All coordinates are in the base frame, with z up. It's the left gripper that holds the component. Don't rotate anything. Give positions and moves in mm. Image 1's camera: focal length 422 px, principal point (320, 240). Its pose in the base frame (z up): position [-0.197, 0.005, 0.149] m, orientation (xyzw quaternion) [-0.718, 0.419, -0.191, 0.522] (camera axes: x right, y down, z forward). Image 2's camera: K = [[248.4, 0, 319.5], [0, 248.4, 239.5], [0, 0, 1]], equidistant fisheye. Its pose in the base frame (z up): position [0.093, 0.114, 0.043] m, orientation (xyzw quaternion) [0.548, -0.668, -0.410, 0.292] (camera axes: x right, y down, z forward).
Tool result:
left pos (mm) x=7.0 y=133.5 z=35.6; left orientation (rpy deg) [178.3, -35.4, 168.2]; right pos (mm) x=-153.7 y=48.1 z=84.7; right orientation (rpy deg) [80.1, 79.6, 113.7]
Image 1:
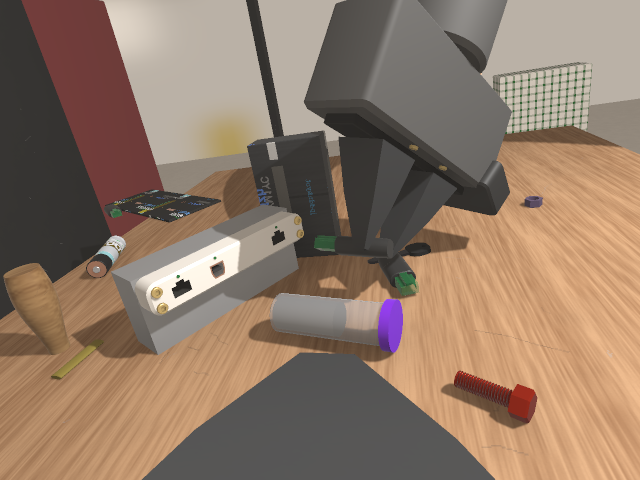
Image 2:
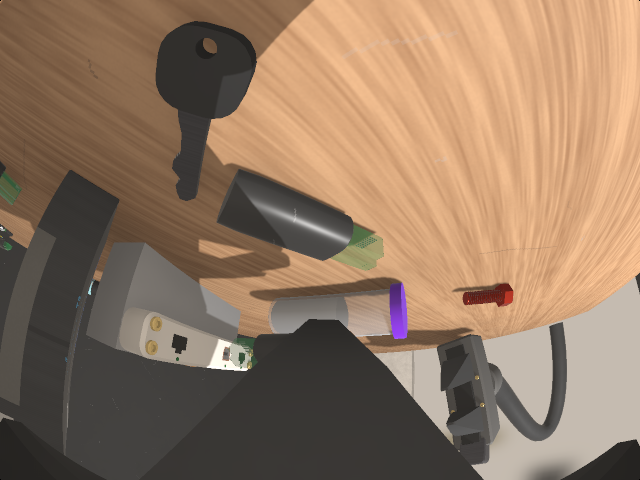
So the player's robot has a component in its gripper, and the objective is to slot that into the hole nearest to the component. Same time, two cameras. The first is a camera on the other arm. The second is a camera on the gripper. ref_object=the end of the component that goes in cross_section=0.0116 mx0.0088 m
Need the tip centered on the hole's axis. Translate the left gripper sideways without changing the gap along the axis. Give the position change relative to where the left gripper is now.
x=-4.1 y=0.5 z=0.5

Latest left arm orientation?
[178.3, -35.4, 168.2]
